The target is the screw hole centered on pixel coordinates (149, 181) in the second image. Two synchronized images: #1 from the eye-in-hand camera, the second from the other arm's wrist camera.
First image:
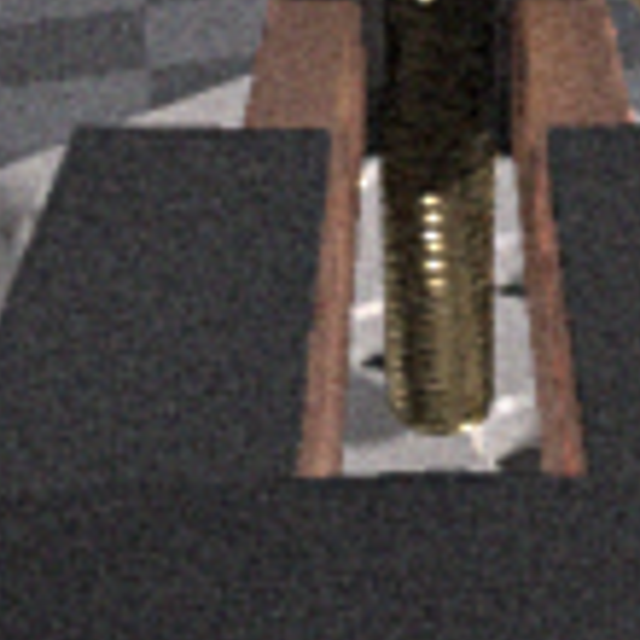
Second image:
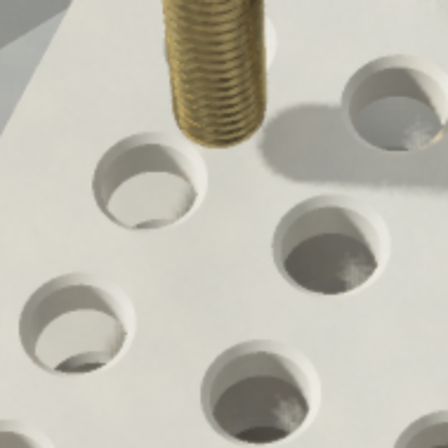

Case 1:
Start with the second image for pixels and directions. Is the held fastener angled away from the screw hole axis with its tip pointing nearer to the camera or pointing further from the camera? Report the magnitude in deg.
0°
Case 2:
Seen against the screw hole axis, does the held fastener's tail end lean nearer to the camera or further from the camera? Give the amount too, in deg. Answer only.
0°
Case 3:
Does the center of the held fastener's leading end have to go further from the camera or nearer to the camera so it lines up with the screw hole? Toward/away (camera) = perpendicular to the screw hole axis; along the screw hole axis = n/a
Nearer
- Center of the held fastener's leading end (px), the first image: (440, 403)
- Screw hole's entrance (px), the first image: (537, 434)
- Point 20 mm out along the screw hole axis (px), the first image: (542, 297)
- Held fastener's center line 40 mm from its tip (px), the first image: (436, 91)
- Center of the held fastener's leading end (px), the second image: (220, 110)
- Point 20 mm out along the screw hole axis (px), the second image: (138, 94)
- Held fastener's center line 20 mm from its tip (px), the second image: (214, 16)
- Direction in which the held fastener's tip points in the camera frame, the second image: [0.12, 0.34, 0.93]
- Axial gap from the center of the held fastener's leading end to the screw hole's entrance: 6.4 mm
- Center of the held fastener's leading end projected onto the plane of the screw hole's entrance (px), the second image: (222, 137)
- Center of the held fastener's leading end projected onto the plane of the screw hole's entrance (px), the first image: (440, 445)
